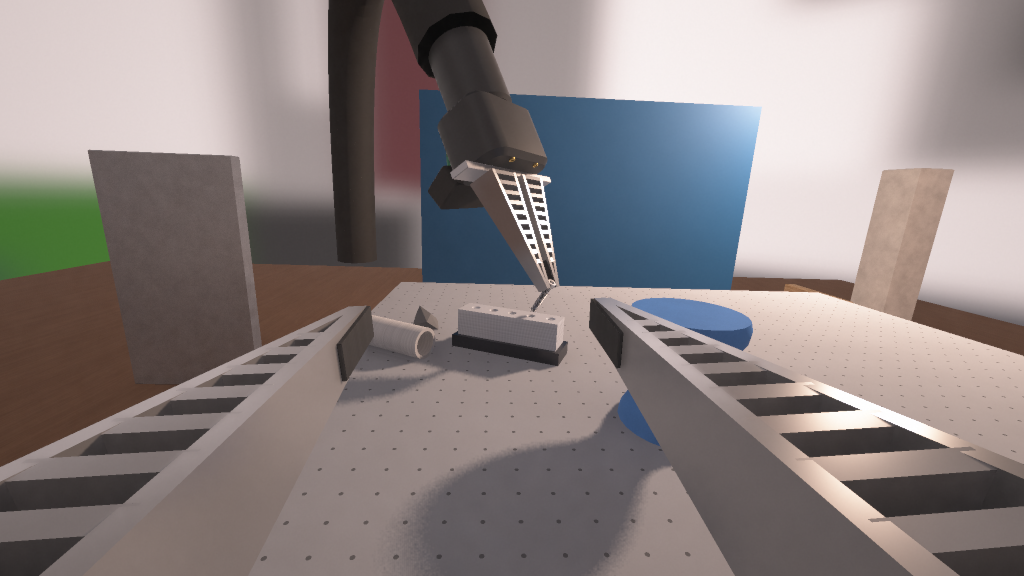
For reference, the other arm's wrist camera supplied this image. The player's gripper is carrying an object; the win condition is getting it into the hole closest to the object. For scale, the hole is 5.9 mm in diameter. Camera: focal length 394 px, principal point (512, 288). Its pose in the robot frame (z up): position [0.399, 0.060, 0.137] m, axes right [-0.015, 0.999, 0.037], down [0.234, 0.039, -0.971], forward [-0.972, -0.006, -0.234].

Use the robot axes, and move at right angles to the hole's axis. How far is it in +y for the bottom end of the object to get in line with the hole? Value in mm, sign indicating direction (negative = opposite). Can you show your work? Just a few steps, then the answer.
Move right ≈ -1.2 mm, along [0.05, 1.00, 0.00]
Move away from the camera ≈ -2.6 mm, along [-1.00, 0.05, 0.00]
y: -1.2 × 1.0 + -2.6 × 0.05 = -1.3 mm
=> -1.3
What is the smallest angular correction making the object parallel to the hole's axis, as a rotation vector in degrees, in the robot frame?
[25, -21, 0]
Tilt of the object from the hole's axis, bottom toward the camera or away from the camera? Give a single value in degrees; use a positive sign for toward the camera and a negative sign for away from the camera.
-22
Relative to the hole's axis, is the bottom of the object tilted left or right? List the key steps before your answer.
Bottom at (532, 310)
30 mm back along its center line: (549, 285)
If it were straight, that would be at (534, 276)
The difference has a component of 15.5 px right
At about 1.2 px/mm, that's 15.5 / 1.2 = 12.9 mm
Its top leans asin(12.9 / 30) = 25° that way, so its bottom points left
=> left
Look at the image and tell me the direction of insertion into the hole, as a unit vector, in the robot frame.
[0.00, 0.00, -1.00]
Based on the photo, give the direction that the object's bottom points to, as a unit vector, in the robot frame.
[-0.35, -0.42, -0.84]
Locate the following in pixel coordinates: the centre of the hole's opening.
(531, 315)
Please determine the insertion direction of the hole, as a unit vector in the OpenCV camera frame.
[-0.04, 0.97, 0.23]
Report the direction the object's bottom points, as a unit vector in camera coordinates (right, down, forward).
[-0.44, 0.71, 0.54]
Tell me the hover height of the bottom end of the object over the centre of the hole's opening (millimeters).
4.5 mm
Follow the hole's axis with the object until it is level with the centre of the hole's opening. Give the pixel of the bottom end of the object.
(532, 315)
